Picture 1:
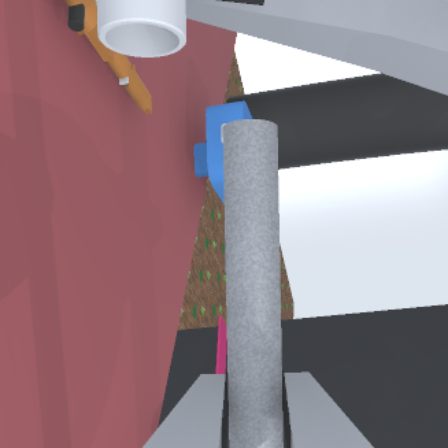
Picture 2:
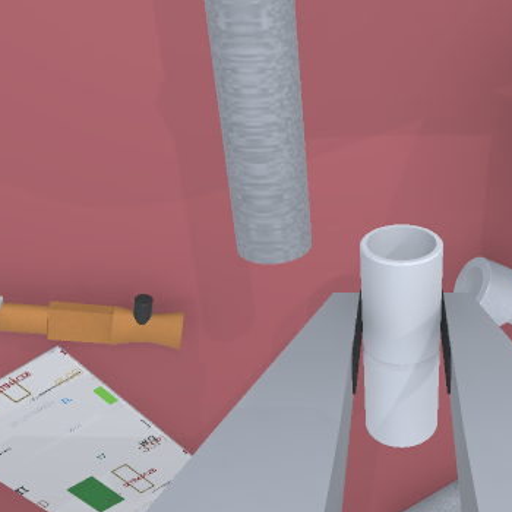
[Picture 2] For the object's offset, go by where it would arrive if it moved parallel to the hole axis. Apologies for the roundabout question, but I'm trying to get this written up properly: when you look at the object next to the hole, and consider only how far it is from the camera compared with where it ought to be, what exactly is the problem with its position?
It's too close to the camera
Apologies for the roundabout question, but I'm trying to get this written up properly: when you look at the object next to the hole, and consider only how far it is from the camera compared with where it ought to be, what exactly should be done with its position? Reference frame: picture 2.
Move it farther from the camera
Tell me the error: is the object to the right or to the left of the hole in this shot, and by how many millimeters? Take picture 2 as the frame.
To the left, 25 millimeters
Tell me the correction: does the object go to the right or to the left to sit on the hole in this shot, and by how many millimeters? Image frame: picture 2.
To the right, 25 millimeters
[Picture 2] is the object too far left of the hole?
yes
